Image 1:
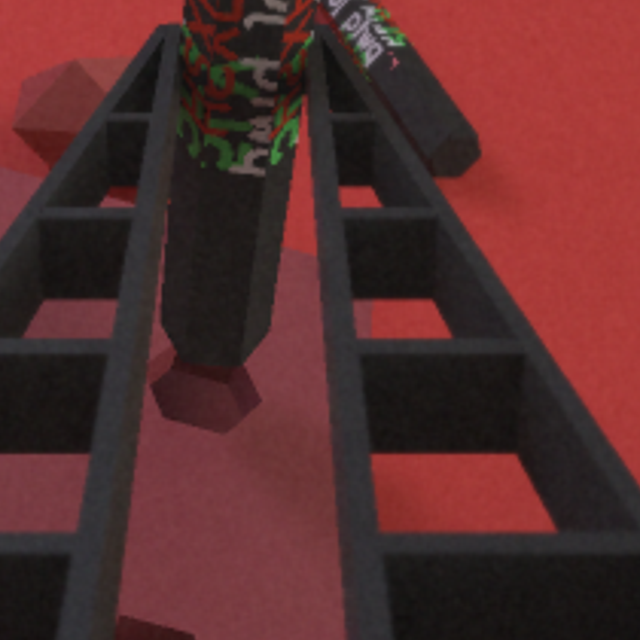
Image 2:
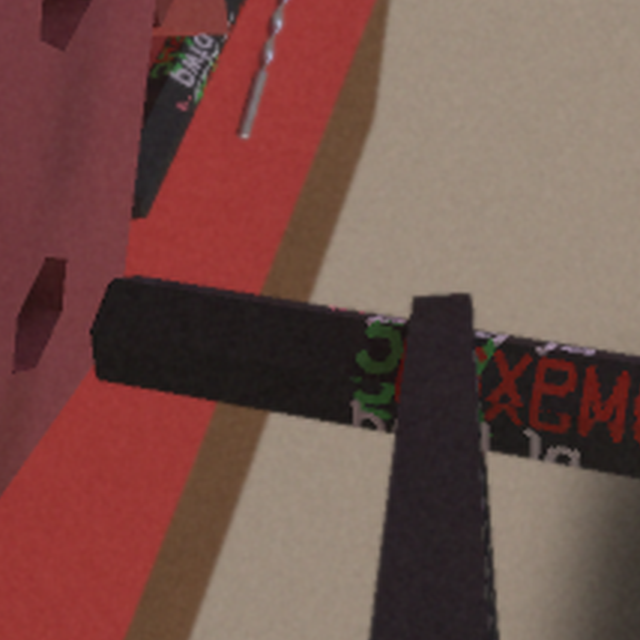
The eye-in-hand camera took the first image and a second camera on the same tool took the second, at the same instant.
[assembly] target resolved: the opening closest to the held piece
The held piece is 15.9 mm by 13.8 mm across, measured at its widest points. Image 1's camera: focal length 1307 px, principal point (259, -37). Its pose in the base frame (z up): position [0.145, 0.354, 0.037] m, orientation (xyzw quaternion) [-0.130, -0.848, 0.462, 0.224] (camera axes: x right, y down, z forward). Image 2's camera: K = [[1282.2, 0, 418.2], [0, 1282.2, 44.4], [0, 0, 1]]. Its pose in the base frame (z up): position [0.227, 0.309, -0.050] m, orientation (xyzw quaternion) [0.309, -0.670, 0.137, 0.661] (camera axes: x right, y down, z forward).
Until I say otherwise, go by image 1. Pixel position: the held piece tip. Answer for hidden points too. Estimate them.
(214, 330)

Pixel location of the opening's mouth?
(202, 384)

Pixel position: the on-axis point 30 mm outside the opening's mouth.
(254, 233)

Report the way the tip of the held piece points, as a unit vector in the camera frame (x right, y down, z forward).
[-0.09, 0.83, 0.55]

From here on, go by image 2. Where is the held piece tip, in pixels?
(113, 325)

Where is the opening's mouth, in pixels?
(40, 314)

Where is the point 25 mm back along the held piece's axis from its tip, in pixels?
(281, 354)

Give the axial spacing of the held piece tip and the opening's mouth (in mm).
10.5 mm

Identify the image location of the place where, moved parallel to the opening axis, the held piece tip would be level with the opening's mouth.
(42, 307)

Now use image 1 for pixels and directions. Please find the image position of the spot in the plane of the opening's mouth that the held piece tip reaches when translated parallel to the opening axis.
(196, 381)

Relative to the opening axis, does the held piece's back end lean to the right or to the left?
left

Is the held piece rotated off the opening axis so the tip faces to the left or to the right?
right

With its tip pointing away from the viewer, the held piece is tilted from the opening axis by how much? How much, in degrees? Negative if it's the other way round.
6

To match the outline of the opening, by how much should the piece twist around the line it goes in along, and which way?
Clockwise, 5°.

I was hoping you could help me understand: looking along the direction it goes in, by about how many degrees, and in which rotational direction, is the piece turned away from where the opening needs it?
5° counterclockwise
